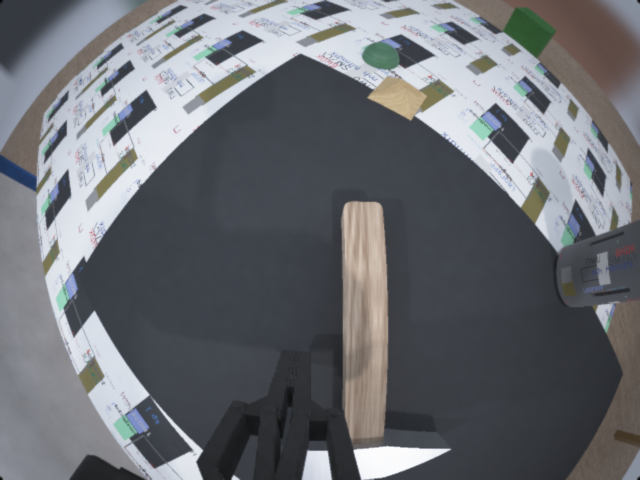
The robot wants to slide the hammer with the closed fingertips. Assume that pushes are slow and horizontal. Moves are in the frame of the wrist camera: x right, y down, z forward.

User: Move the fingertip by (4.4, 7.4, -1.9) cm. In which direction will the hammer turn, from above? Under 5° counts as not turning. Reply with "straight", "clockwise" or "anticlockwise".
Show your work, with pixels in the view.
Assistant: The push goes from (296, 361) to (361, 456).
In the view, it goes mostly down.
The center of mass is at (356, 445).
The push's line passes through the center of mass.
Pushing down, through the center of mass, slides it with almost no turn.
Answer: straight
